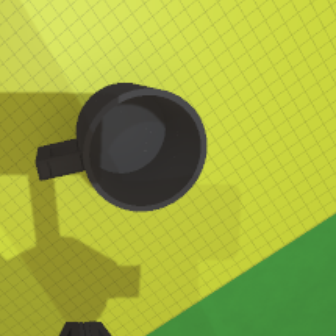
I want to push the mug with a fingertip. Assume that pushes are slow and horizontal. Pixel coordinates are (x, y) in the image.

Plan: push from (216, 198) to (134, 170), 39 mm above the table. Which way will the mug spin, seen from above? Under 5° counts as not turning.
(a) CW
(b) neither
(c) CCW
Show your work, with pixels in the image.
In the image, it goes mostly left.
The center of mass is at (121, 141).
The push's line passes below the center of mass.
Pushing left, below the center of mass, turns it clockwise.
Answer: a
